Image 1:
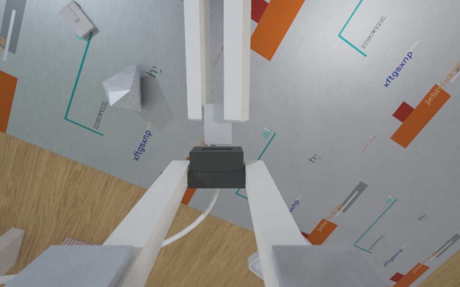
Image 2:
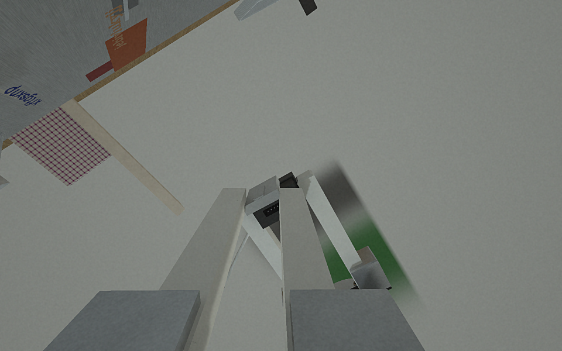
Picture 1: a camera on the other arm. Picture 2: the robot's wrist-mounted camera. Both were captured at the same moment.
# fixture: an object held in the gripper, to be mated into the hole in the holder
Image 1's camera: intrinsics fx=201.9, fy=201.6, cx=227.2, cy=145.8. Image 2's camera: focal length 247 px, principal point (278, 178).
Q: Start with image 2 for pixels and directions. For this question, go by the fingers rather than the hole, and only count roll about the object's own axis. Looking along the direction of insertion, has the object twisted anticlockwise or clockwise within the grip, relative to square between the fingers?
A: anticlockwise
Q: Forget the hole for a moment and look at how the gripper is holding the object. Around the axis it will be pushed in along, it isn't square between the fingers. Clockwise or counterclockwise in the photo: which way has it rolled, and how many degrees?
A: counterclockwise, 30 degrees
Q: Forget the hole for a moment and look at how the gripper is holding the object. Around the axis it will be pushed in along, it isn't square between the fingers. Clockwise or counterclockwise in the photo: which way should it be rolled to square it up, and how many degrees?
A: clockwise, 30 degrees
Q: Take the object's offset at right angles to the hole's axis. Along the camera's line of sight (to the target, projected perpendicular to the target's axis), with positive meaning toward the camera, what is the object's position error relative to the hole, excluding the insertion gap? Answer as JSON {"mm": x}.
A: {"mm": 15}
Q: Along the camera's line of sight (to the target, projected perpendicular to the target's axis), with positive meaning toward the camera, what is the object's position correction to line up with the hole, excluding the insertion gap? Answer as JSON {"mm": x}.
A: {"mm": -15}
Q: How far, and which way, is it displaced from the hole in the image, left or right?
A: 10 mm left
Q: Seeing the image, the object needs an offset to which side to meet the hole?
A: The right
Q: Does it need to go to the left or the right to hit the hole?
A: right
